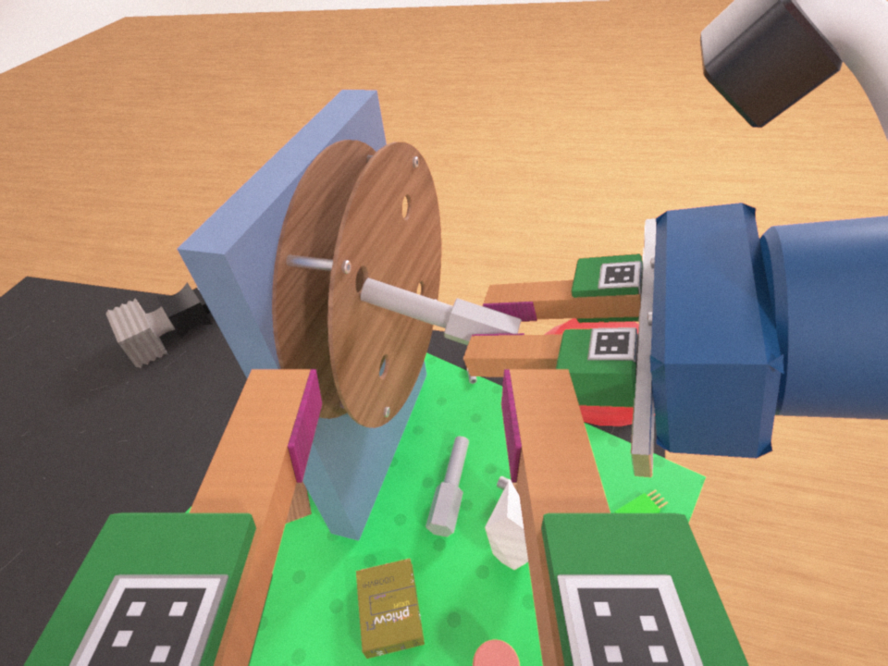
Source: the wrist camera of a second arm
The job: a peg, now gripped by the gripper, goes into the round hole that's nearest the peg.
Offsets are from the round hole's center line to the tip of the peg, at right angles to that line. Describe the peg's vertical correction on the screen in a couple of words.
Move it up
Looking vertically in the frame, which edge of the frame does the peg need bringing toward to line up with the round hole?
The top edge
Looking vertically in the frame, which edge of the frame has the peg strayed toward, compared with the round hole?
The bottom edge
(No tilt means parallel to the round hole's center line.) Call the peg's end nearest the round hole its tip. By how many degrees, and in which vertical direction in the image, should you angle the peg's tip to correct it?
11° down
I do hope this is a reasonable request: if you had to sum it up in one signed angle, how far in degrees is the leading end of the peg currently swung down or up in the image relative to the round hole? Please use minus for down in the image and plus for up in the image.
+11°
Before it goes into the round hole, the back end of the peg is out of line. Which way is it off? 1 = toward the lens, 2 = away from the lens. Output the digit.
2
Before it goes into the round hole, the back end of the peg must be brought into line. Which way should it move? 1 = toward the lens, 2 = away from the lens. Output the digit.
1
